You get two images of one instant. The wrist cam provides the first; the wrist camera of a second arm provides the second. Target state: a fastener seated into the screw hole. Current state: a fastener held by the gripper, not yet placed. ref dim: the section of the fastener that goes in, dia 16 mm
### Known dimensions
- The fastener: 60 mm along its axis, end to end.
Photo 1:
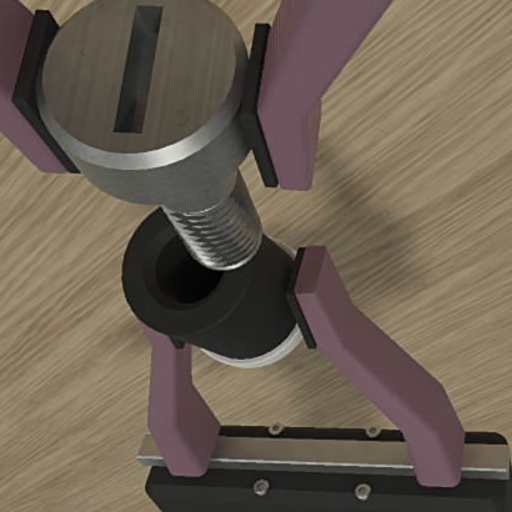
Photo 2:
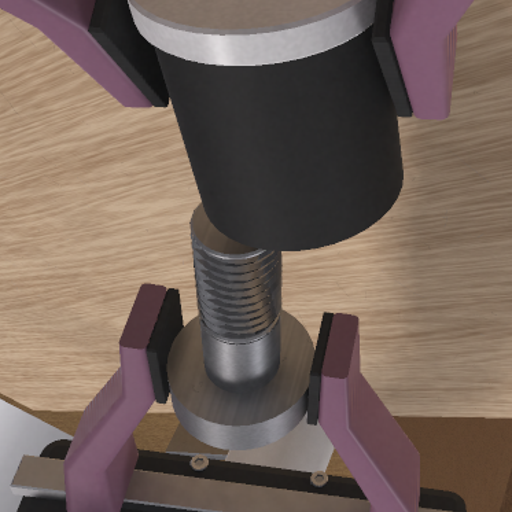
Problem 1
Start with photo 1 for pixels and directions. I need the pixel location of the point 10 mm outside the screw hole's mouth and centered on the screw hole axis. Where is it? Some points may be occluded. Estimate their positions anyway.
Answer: (164,252)

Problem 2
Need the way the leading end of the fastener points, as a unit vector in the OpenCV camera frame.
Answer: [0.03, 0.32, 0.95]

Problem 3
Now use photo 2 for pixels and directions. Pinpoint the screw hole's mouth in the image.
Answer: (304,183)

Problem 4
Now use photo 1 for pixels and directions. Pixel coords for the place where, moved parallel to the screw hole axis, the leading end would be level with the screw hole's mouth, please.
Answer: (247,252)

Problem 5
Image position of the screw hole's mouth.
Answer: (185,264)

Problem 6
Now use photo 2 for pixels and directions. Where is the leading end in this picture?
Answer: (236,221)

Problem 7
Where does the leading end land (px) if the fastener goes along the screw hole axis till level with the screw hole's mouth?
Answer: (222,169)

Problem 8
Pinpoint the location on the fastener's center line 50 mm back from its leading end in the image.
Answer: (243,367)

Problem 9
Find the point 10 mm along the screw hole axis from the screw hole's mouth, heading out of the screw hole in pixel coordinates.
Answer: (313,228)

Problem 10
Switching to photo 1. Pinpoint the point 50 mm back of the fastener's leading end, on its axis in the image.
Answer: (158,105)

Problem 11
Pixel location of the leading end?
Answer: (225,236)

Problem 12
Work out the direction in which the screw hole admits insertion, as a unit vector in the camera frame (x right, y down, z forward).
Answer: [0.24, 0.22, 0.95]

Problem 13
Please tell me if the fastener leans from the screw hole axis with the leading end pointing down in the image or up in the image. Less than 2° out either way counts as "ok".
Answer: Down

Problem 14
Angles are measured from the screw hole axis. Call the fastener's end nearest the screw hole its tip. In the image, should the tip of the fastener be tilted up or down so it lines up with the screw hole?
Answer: up

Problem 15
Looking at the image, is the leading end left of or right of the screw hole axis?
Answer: Right

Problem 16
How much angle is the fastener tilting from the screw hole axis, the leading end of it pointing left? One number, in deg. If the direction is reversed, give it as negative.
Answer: 12

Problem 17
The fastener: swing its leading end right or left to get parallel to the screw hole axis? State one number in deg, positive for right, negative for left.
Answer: 12

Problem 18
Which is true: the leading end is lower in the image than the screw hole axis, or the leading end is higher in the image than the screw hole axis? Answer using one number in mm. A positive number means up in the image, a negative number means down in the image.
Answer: 1.9

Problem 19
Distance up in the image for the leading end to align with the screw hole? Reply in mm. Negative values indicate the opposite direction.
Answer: -1.9

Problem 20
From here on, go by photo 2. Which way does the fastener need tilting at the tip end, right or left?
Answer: Left

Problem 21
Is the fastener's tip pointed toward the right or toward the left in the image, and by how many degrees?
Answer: Toward the right, 8°

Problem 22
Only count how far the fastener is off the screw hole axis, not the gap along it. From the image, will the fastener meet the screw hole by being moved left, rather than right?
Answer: No

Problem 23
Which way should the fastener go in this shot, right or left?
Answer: It should go right.
